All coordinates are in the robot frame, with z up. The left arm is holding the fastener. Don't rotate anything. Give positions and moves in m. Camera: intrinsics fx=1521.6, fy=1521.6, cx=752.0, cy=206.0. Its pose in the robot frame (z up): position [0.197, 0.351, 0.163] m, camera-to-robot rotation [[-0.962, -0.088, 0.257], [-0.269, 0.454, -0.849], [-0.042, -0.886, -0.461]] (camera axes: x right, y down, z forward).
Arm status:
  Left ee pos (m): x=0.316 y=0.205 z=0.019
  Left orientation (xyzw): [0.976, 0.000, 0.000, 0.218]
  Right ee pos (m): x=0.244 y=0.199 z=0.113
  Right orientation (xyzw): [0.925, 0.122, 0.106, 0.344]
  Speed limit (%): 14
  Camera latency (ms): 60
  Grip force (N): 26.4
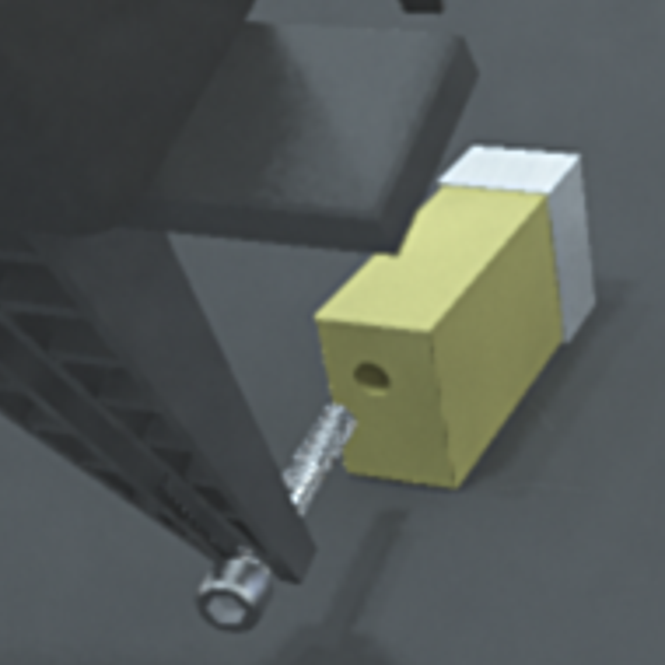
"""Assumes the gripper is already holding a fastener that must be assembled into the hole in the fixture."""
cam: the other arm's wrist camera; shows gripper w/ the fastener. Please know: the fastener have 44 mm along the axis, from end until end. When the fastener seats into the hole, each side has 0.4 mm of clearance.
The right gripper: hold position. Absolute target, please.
x=0.244 y=0.199 z=0.113
